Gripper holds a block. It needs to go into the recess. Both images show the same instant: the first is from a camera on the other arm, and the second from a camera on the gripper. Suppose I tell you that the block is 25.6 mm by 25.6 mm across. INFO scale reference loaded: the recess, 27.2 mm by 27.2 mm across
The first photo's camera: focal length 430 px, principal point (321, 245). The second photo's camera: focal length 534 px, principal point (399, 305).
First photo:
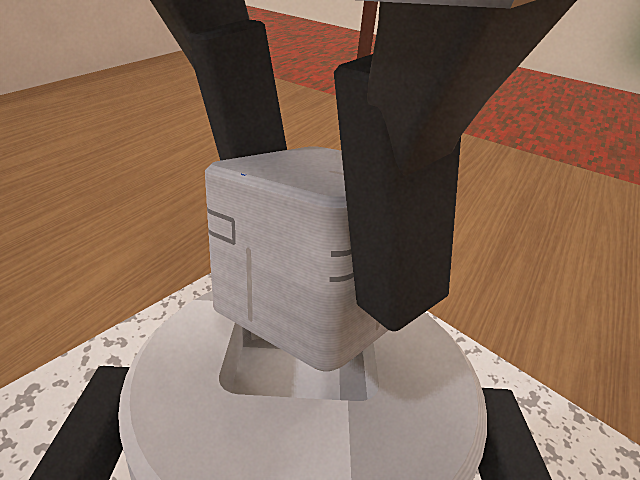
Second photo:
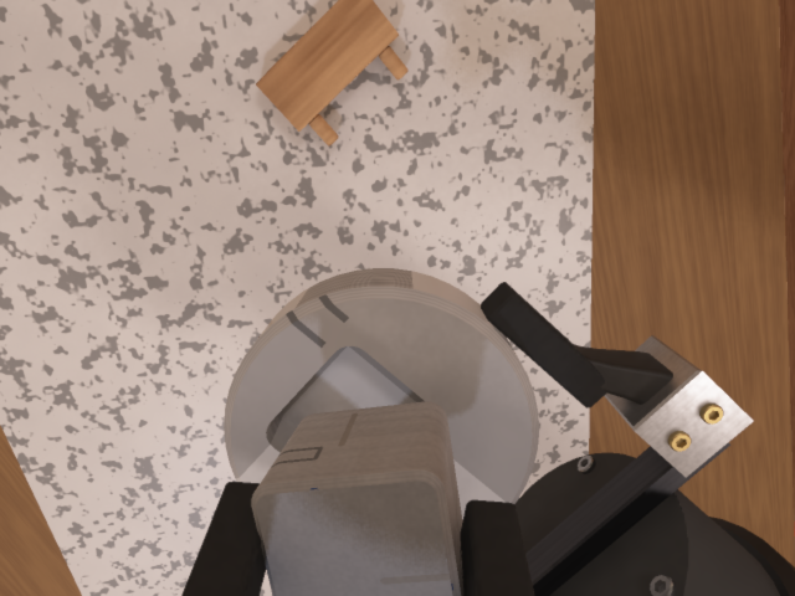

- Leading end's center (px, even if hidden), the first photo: (316, 309)
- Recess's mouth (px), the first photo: (302, 340)
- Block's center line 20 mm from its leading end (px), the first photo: (322, 192)
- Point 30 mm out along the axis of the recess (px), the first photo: (310, 193)
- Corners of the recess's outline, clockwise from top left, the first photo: (243, 294), (368, 301), (381, 402), (213, 392)
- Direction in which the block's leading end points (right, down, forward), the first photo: [-0.04, 0.92, 0.39]
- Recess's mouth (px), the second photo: (356, 431)
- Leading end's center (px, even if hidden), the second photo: (381, 473)
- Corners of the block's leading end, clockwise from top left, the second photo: (303, 418), (439, 403), (458, 528), (328, 538)
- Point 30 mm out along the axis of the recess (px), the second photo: (339, 538)
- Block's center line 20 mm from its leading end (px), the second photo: (362, 549)
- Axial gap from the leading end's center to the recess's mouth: 11.6 mm
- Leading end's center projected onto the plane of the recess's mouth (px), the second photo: (383, 439)
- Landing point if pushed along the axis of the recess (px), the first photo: (313, 361)
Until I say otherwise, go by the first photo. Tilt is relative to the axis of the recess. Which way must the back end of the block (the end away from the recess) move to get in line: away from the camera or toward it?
Toward it
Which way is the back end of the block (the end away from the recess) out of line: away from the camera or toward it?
Away from the camera
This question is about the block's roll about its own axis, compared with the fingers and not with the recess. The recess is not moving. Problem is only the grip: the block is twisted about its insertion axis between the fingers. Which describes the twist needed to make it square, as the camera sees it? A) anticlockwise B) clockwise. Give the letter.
B
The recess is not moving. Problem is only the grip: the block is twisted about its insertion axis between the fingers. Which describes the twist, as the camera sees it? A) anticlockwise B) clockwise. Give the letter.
A
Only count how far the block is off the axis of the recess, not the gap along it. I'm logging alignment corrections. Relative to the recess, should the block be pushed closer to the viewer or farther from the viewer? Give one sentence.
It should be pushed farther from the viewer.
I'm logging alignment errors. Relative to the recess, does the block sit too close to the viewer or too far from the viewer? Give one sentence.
It sits too close to the viewer.
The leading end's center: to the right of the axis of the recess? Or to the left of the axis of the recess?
Right
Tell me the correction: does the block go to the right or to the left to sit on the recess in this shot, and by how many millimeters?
To the left, 2.2 millimeters
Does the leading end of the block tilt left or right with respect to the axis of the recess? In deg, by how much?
Right, 1 deg
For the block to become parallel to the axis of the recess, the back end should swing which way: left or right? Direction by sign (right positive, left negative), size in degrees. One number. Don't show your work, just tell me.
+1
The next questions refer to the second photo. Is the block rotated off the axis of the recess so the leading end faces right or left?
Right
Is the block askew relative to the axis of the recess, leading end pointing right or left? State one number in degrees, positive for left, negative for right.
-6
